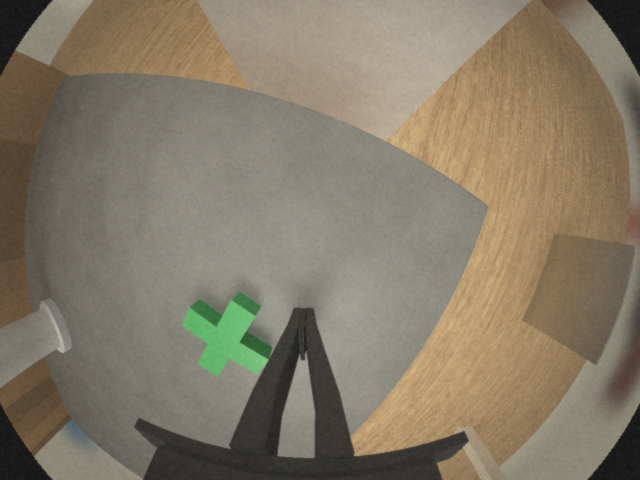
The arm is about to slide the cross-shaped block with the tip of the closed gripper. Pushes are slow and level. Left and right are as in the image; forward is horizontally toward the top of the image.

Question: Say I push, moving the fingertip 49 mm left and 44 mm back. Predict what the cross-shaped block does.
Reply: It slides, and turns clockwise by about 45° (seen from above).
